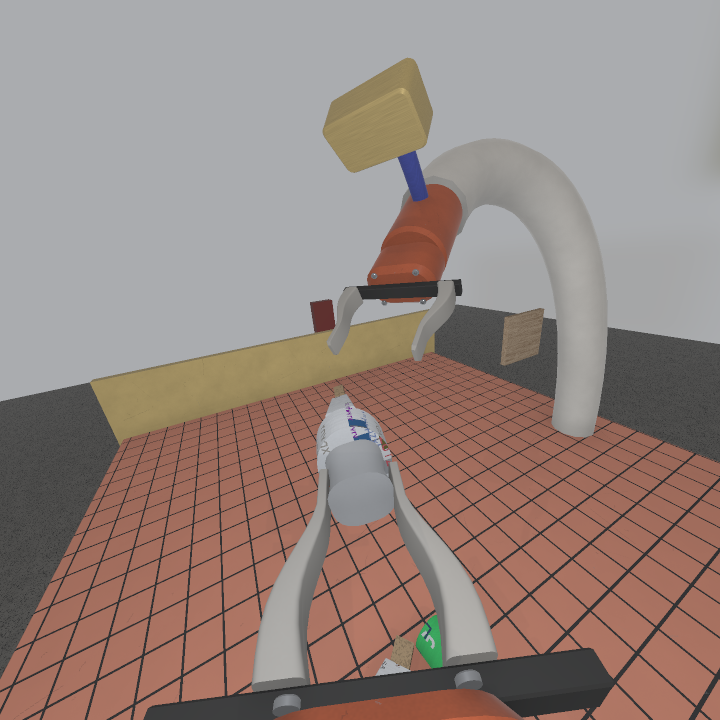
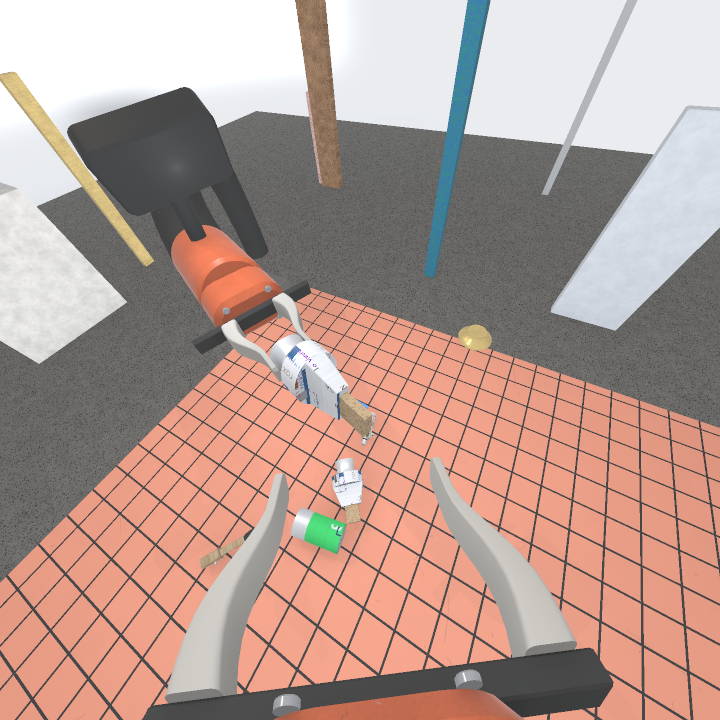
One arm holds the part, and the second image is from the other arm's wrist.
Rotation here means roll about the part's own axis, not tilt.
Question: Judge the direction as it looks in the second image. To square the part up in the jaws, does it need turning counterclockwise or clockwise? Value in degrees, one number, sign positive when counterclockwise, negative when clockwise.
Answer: 11
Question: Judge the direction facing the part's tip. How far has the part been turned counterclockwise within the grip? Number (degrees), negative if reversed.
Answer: -11
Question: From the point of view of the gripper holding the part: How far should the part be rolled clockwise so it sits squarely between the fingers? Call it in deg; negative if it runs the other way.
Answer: 11
